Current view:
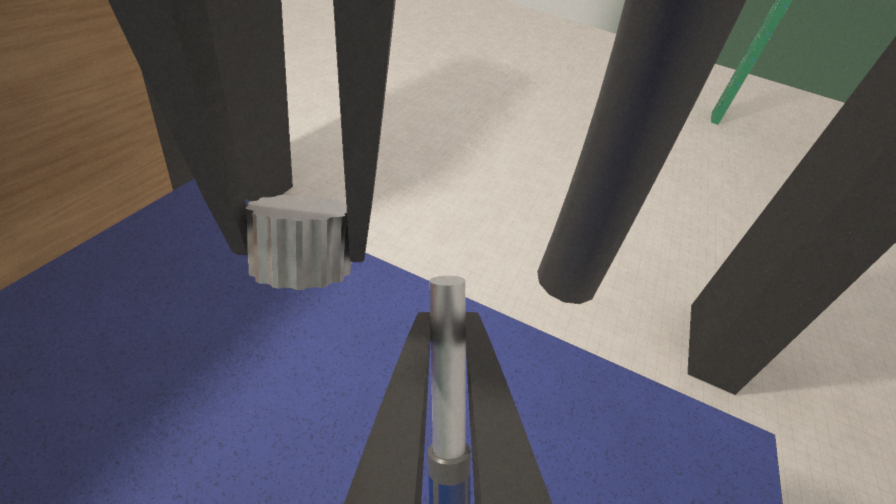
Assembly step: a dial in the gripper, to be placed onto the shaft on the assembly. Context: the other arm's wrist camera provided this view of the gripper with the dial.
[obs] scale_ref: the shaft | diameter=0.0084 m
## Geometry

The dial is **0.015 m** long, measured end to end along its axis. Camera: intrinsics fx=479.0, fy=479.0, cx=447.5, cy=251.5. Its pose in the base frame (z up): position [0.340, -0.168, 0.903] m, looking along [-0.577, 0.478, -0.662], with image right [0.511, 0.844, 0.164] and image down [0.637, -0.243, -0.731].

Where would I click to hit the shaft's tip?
(447, 280)

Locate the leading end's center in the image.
(301, 269)

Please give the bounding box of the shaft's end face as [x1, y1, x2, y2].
[429, 275, 465, 285]

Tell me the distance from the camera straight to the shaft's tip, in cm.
11.3 cm

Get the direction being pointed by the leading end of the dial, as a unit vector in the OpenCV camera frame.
[-0.09, 0.94, 0.33]

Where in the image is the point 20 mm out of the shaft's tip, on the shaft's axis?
(446, 195)

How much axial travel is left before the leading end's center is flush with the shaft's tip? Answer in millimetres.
3 mm

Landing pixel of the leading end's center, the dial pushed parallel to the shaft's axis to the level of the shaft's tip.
(302, 281)

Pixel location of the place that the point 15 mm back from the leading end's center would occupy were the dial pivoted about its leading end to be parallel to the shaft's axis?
(296, 206)

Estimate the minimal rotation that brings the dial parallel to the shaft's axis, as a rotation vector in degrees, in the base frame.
[1, -8, 2]

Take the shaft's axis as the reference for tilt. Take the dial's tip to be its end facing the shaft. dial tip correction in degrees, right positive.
5

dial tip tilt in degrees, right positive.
-5

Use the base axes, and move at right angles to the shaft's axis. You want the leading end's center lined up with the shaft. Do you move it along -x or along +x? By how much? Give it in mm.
+x, 17 mm

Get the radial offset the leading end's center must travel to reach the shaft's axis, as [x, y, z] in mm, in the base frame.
[17.5, 28.9, 6.0]

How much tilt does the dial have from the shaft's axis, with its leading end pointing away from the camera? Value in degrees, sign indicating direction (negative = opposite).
7

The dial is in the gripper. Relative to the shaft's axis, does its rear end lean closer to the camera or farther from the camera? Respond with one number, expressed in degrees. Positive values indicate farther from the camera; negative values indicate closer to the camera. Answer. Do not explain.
-7

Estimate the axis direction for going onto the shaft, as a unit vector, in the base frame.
[0.50, -0.12, -0.86]

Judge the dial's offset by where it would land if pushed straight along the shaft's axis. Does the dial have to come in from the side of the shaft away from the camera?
Yes

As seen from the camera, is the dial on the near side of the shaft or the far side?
far
